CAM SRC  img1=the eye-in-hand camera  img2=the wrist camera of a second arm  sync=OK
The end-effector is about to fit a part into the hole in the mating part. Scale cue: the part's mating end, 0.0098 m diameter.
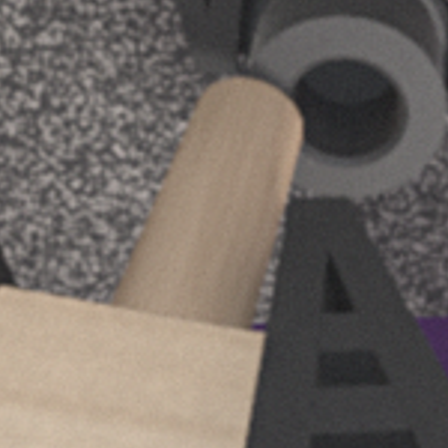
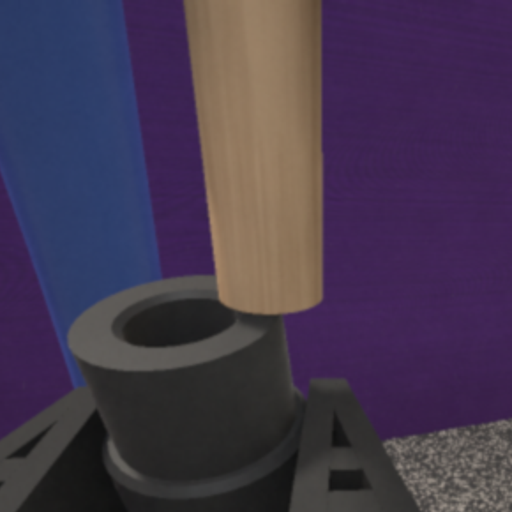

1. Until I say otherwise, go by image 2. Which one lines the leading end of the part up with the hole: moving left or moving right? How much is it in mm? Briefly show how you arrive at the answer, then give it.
Tip at (271,295), hole at (179,315)
Gap along the axis ≈ 0.7 mm
Pushed straight in, it lands at (272,302)
Its miss has a component of 94.6 px right
Scale that way ≈ 10.81 px/mm
Offset = 94.6 / 10.81 = 8.8 mm
Answer: 8.8 mm left

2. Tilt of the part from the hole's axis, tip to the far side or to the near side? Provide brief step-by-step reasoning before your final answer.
If it were straight, the part would be seen about 66° from end-on
It's seen about 70° from end-on
Its back end leans 70 - 66 = 4° to the far side, so its tip points to the near side
Answer: Near side

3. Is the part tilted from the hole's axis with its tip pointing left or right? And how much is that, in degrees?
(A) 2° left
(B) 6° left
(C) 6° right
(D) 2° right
B
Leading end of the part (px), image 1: (249,124)
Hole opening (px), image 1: (344,114)
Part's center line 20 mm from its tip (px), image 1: (195,279)
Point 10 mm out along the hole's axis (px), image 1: (341,175)
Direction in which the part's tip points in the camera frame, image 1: [0.04, -0.70, 0.72]
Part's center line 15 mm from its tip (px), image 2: (260,113)
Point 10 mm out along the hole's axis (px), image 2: (146,203)
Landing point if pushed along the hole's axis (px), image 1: (250,120)

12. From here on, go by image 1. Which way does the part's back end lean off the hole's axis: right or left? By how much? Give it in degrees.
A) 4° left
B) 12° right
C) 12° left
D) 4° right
A
